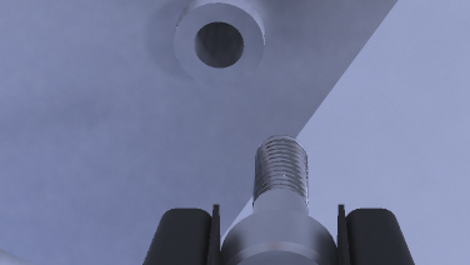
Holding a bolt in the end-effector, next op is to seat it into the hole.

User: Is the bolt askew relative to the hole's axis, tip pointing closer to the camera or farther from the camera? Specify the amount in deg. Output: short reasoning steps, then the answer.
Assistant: Tip at (281, 156)
20 mm back along its center line: (279, 229)
If it were straight, that would be at (281, 229)
The difference has a component of 0.2 px closer to the camera
At about 6.2 px/mm, that's 0.2 / 6.2 = 0.0 mm
Its rear end leans asin(0.0 / 20) = 0° that way
Final answer: 0°

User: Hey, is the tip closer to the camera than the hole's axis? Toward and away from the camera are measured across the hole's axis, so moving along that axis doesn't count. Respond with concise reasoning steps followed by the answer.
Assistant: Tip at (281, 156), hole at (219, 45)
Gap along the axis ≈ 23.8 mm
Pushed straight in, it lands at (281, 87)
Its miss has a component of 38.9 px farther from the camera
Scale that way ≈ 5.39 px/mm
Offset = 38.9 / 5.39 = 7.2 mm
Final answer: No
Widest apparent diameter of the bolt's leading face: 51 px
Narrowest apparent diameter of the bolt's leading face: 44 px
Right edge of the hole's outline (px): (244, 46)
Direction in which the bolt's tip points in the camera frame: [0.01, -0.50, 0.87]
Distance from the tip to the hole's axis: 13.1 mm
